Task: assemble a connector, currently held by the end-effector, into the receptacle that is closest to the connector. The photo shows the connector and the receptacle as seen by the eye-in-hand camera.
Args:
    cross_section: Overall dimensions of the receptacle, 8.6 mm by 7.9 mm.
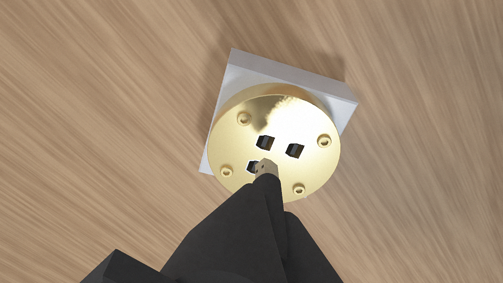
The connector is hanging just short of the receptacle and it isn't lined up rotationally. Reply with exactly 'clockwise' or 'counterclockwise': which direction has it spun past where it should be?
clockwise

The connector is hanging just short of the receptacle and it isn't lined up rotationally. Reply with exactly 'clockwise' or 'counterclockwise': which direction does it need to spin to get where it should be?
counterclockwise
